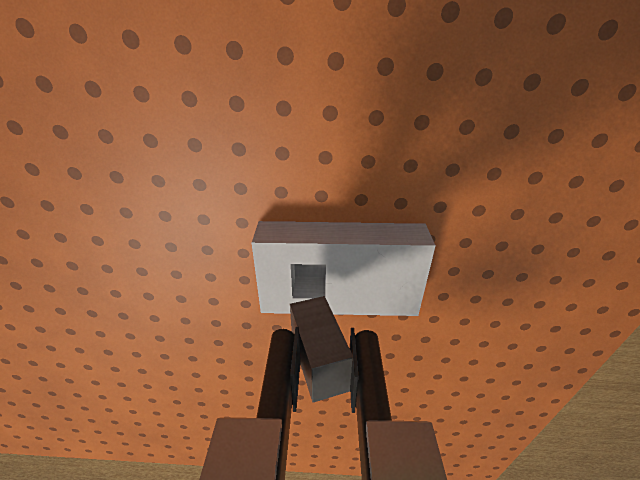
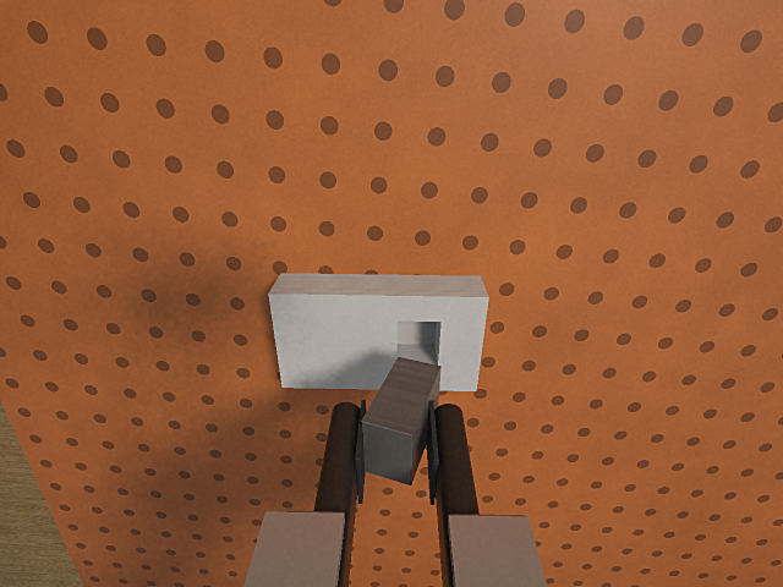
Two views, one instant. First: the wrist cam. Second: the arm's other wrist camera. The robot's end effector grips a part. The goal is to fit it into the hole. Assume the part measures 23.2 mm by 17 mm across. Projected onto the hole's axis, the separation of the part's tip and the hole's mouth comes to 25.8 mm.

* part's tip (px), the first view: [307, 316]
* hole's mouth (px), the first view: [308, 282]
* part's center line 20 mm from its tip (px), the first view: [320, 349]
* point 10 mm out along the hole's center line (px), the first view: [307, 294]
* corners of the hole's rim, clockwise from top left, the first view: [290, 264], [326, 264], [325, 299], [292, 298]
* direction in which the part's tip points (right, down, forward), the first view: [-0.30, -0.54, 0.79]
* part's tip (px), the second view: [418, 384]
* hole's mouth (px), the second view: [418, 345]
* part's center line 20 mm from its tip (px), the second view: [402, 419]
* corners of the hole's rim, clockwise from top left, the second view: [397, 321], [441, 321], [437, 368], [396, 367]
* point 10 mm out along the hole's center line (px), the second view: [419, 358]
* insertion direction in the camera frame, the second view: [0.02, -0.46, 0.89]
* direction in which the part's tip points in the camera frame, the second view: [0.34, -0.44, 0.83]
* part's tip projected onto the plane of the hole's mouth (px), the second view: [416, 346]
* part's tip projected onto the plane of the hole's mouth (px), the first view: [310, 281]
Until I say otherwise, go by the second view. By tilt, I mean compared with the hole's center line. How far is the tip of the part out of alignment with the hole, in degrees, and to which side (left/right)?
19 degrees, right
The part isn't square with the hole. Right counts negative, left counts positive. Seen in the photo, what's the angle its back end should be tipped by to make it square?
-19°
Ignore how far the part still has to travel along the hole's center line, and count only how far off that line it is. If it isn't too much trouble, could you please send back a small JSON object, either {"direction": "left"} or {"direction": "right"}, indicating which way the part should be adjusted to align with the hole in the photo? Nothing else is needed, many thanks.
{"direction": "right"}
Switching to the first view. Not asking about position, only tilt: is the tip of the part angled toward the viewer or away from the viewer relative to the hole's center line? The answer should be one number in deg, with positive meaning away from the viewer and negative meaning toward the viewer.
2
